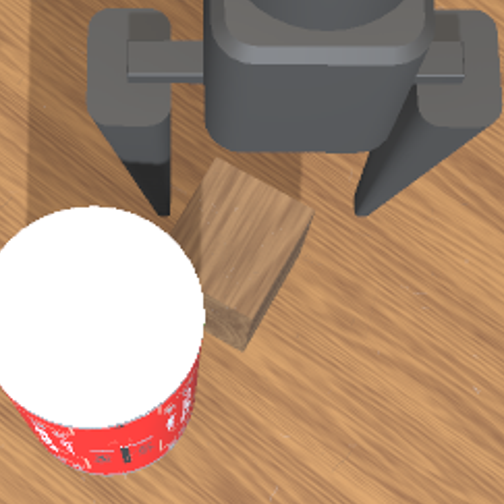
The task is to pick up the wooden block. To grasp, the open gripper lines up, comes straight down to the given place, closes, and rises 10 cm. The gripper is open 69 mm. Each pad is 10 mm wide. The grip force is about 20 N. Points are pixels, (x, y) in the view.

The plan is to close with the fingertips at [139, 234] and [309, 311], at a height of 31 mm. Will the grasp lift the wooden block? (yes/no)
yes
